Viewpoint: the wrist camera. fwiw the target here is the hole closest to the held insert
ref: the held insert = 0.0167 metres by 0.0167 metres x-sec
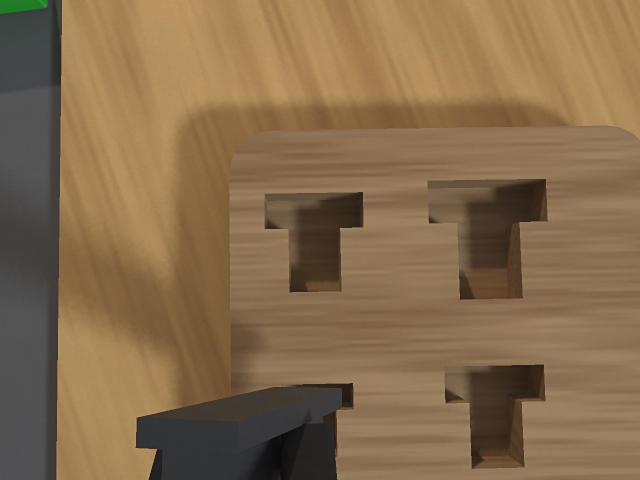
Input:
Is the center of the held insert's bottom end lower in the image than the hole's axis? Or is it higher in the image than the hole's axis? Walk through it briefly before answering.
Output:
Tip at [307, 423], hole at [317, 420]
Gap along the axis ≈ 19.2 mm
Pushed straight in, it lands at [307, 410]
Its miss has a component of 10.3 px toward the top of the picture
Scale that way ≈ 3.87 px/mm
Offset = 10.3 / 3.87 = 2.7 mm
So: Higher
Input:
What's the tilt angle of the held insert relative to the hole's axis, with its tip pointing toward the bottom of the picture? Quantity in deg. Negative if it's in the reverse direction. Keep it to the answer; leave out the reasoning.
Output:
3
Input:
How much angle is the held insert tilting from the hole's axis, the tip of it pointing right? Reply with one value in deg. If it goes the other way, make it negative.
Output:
17
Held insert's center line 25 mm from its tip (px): [271, 439]
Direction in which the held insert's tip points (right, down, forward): [0.27, 0.13, 0.95]
